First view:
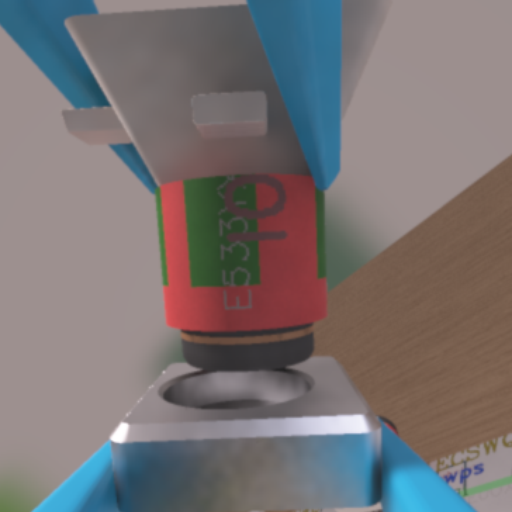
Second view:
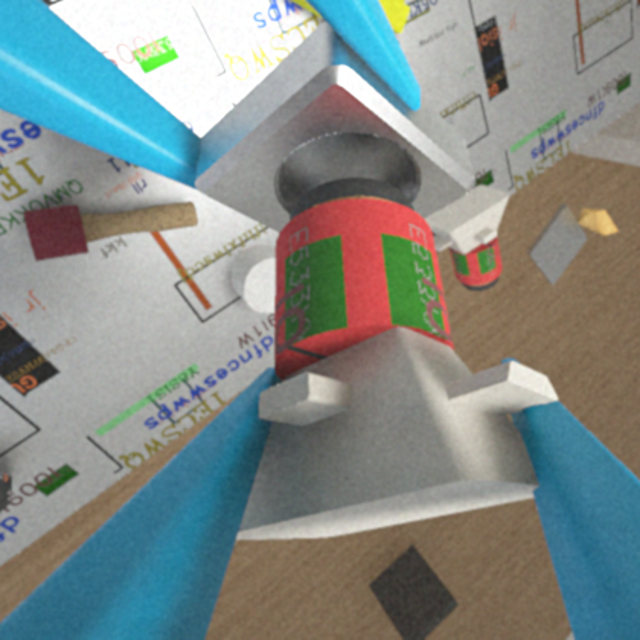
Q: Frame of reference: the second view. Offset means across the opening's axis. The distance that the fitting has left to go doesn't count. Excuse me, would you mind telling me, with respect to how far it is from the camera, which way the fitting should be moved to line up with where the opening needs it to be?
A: Nearer the camera

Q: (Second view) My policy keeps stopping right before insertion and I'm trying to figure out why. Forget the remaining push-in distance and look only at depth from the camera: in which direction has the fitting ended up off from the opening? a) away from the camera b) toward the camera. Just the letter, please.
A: a

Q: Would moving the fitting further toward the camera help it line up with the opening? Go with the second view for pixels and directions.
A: Yes
